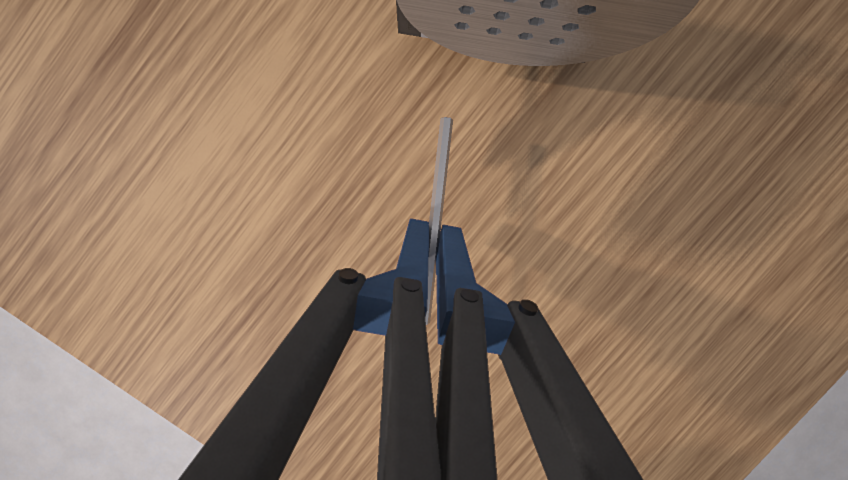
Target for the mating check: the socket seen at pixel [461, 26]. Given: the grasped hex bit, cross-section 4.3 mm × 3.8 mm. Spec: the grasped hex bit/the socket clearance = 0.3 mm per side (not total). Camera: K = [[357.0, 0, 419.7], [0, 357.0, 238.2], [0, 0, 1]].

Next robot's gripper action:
Shift the grasped hex bit 0.6 mm right and 5.0 mm to the near side. Then guide it straight in.
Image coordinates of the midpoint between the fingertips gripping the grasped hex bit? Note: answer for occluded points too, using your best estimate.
[432, 236]
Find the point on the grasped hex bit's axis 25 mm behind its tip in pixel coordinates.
[438, 193]
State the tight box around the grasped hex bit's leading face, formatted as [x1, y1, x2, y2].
[440, 116, 453, 119]
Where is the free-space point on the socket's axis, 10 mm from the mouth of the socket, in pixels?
[457, 59]
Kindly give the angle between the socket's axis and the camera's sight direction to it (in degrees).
65
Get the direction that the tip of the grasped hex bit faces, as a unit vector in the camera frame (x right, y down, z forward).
[0.11, -0.99, -0.11]
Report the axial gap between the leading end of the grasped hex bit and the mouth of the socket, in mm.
27.2
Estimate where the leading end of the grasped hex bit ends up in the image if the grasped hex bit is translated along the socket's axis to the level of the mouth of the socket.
[459, 33]
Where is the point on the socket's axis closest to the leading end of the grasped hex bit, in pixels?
[449, 114]
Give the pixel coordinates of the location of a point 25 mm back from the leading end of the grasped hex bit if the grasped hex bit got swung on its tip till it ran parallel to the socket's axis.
[436, 193]
